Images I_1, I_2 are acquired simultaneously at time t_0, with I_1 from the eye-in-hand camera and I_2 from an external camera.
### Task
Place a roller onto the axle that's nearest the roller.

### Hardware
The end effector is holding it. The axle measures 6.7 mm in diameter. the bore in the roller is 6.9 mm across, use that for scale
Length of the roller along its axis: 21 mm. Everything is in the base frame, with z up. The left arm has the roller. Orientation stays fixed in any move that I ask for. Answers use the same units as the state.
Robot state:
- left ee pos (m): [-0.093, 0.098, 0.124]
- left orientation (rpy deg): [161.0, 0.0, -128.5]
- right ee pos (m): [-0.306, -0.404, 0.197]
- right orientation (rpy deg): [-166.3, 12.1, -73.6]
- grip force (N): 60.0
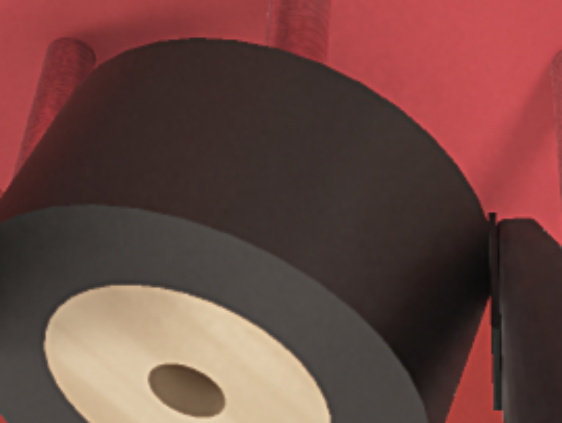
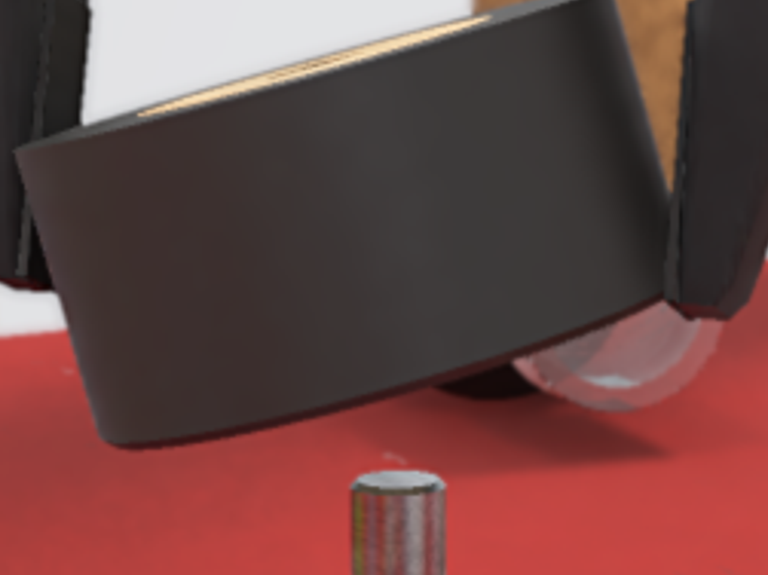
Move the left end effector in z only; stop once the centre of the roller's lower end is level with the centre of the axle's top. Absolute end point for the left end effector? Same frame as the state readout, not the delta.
[-0.093, 0.098, 0.116]

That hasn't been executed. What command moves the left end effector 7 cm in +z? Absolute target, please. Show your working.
Now at [-0.093, 0.098, 0.124]
Move by [0.000, 0.000, 0.070]
x: -0.093 + 0.000 = -0.093
y: 0.098 + 0.000 = 0.098
z: 0.124 + 0.070 = 0.194
So: [-0.093, 0.098, 0.194]
